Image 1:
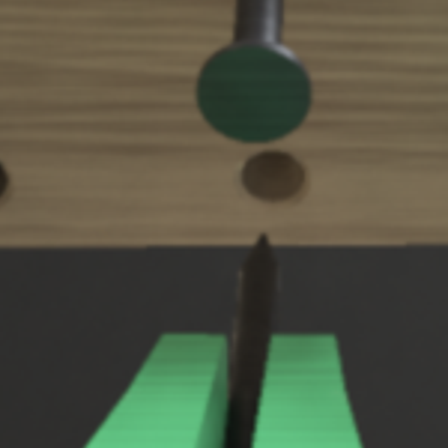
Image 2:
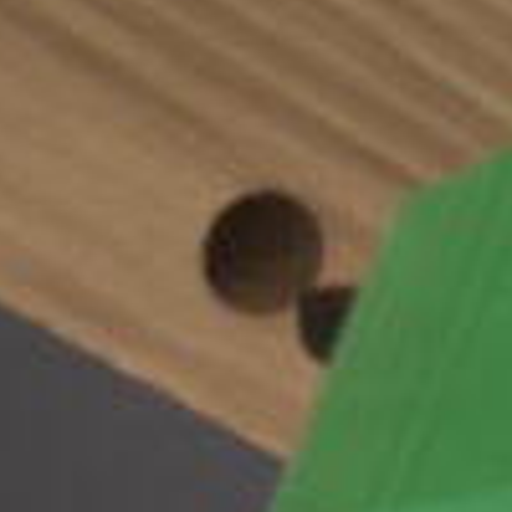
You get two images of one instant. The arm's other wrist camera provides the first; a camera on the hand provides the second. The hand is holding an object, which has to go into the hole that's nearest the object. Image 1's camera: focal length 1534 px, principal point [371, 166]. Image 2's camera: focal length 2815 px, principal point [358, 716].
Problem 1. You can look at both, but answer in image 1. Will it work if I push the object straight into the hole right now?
Yes. It's lined up and straight, so slide it straight in.
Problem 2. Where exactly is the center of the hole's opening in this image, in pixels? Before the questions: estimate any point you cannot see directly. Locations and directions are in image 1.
[272, 180]
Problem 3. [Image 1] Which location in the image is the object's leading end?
[263, 234]
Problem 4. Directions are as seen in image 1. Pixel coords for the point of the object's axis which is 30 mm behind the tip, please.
[248, 428]
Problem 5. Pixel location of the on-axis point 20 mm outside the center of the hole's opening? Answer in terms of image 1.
[267, 294]
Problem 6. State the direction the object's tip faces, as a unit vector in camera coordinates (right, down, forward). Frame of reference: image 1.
[-0.01, -0.56, 0.83]
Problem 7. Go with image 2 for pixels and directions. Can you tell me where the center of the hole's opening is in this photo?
[267, 257]
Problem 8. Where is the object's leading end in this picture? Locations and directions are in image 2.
[304, 296]
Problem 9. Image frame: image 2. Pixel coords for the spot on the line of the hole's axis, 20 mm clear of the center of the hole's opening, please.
[370, 352]
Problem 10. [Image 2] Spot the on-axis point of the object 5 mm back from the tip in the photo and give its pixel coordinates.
[330, 317]
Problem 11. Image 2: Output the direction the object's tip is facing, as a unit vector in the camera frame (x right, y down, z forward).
[-0.29, -0.36, 0.89]
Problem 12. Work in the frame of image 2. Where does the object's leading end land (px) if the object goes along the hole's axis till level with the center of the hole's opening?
[256, 251]
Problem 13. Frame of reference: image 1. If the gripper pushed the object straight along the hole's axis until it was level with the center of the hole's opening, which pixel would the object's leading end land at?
[265, 180]
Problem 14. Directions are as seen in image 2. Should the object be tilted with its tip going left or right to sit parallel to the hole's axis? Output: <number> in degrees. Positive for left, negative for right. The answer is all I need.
0.1
